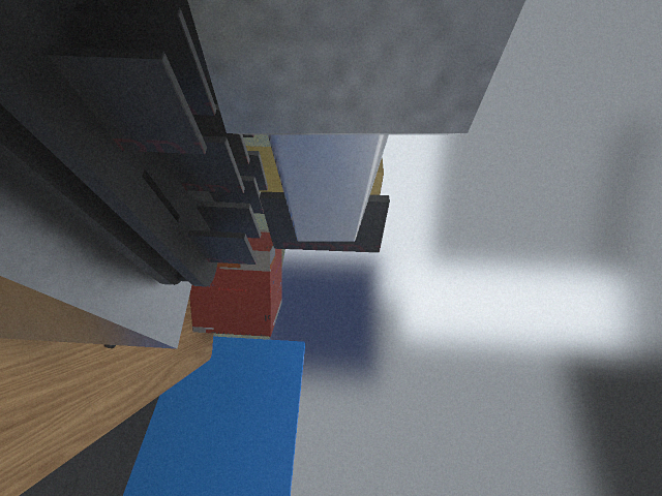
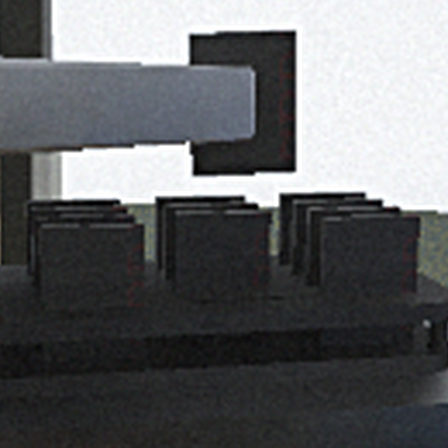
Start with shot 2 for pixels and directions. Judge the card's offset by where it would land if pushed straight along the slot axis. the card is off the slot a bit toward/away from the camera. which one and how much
toward, 6 mm

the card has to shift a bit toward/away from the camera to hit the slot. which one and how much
away, 6 mm

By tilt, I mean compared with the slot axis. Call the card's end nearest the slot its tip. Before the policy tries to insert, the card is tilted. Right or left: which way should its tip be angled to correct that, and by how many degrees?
Left, 2 degrees

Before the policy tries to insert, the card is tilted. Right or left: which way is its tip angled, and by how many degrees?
Right, 2 degrees

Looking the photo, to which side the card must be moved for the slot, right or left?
Left

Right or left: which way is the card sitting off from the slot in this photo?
right
